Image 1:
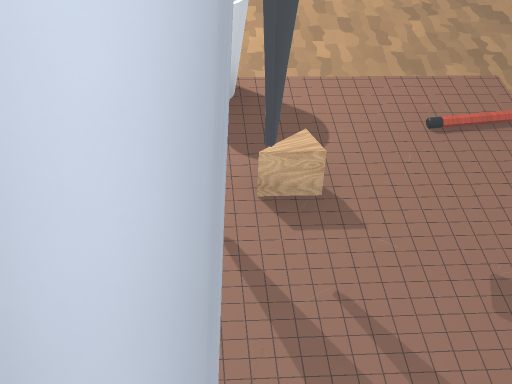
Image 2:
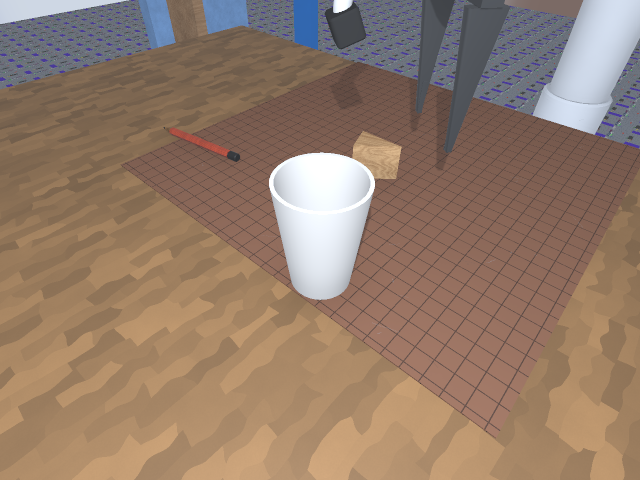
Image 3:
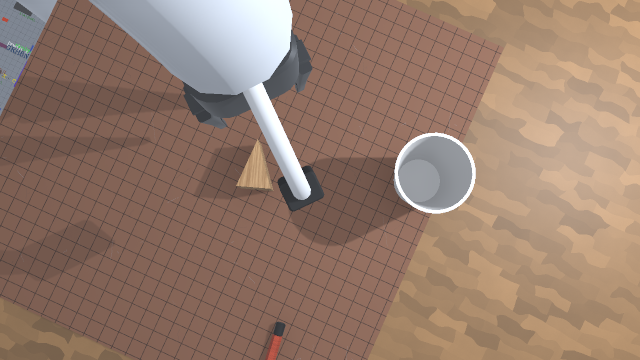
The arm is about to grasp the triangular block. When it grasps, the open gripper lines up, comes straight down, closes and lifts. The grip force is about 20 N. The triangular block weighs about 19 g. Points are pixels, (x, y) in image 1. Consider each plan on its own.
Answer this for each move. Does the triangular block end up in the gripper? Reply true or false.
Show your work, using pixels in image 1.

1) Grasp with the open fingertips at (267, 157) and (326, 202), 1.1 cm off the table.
Way in: clear.
The fingers overlap it by 3.0 cm from their tips.
Width at the pads: 2.3 cm
Once gripped, the pads press on it about 20° from head-on.
Weight: about 19 g
Center of mass: (295, 165), 0.1 cm horizontally from the middle of where it's gripped
The pads can hold that.
Answer: true

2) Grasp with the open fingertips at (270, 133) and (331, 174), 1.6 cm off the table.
Way in: clear.
The fingers overlap it by 2.4 cm from their tips.
They only catch its edge, so the first finger pushes it aside.
Answer: false

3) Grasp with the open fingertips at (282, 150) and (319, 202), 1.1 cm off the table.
Way in: clear.
The fingers overlap it by 3.0 cm from their tips.
Width at the pads: 2.6 cm
Once gripped, the pads press on it about 20° from head-on.
Weight: about 19 g
Center of mass: (295, 165), 0.5 cm horizontally from the middle of where it's gripped
The pads can hold that.
Answer: true

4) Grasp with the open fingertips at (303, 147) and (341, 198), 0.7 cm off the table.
Way in: clear.
Between the pads: nothing. They close 0.6 cm to the side of it.
Answer: false

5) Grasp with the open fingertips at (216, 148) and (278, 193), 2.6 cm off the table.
Way in: clear.
Between the pads: nothing. They close 0.6 cm to the side of it.
Answer: false
